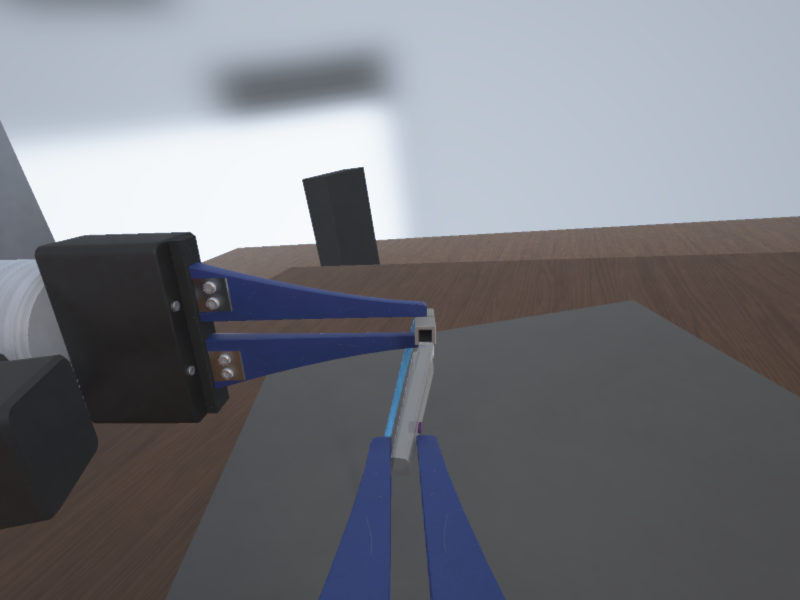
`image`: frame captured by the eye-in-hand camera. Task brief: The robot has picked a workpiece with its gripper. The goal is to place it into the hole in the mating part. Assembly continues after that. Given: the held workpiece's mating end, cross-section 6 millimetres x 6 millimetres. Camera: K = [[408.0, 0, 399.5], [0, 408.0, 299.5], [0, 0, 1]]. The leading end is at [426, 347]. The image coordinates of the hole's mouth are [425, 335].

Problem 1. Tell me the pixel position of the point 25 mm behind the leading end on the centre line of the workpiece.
[416, 391]
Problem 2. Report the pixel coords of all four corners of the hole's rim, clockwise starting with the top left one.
[418, 329], [432, 329], [432, 341], [418, 342]
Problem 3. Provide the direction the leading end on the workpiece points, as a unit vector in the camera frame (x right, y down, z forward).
[0.20, -0.55, 0.81]
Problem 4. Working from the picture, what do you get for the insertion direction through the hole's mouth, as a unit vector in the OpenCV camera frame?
[0.03, -0.34, 0.94]
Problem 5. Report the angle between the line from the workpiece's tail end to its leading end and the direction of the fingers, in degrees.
22
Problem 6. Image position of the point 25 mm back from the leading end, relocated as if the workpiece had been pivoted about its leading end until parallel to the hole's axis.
[429, 379]
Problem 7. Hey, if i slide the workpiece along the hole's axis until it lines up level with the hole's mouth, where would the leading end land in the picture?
[425, 329]
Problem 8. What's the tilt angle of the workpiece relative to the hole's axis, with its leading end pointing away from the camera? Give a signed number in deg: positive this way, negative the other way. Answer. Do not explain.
-13
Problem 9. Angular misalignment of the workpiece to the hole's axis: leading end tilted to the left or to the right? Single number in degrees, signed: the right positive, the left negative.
11
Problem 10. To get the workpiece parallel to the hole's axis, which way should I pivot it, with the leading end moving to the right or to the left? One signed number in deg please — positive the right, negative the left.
-11
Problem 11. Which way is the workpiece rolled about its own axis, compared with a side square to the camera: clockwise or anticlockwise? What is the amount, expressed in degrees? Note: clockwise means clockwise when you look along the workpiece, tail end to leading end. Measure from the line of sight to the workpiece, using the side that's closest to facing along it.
11 deg anticlockwise
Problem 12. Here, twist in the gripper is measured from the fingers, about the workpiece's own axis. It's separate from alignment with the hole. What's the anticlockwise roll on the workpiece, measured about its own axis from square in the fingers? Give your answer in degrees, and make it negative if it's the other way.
2
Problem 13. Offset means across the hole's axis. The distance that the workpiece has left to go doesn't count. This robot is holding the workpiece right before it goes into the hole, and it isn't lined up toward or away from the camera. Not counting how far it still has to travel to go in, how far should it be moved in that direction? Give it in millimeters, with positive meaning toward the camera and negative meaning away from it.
-3.3 mm
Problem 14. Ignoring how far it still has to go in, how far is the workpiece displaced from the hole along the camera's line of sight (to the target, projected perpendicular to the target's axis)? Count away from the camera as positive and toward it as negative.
-3.3 mm
